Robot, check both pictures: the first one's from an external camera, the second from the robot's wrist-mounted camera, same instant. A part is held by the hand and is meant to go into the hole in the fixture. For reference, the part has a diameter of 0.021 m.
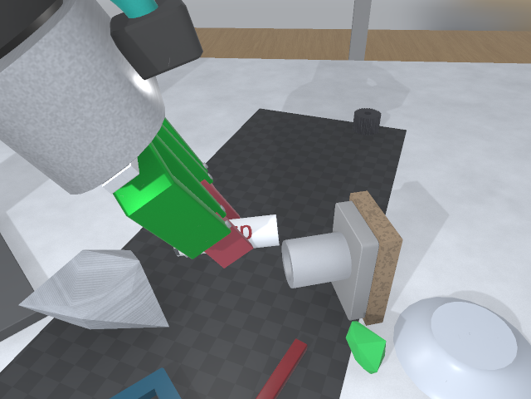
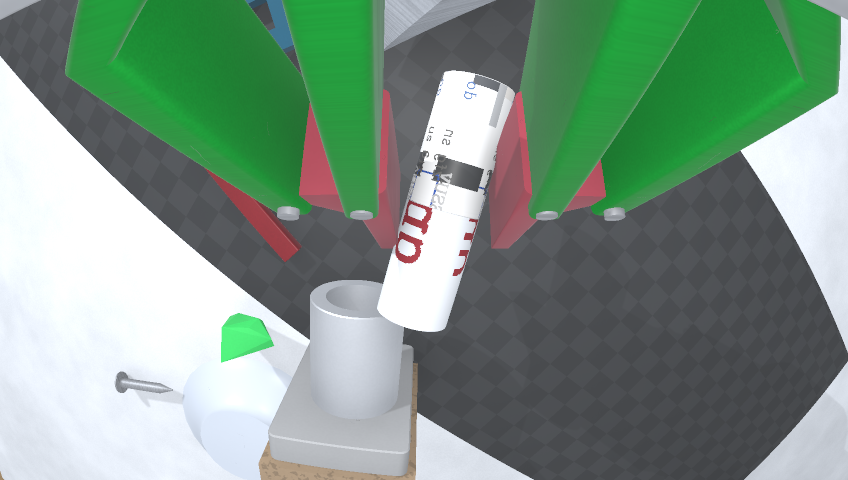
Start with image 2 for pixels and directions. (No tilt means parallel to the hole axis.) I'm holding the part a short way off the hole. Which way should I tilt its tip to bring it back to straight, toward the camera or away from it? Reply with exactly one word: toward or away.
away
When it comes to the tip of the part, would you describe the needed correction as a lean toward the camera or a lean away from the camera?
Away
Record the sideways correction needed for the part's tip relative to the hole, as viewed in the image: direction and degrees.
Right, 10.4°
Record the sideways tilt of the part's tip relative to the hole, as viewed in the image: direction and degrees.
Left, 10.4°
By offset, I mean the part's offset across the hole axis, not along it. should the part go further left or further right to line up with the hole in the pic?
further left
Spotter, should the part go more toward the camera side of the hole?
No
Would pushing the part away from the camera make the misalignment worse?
No
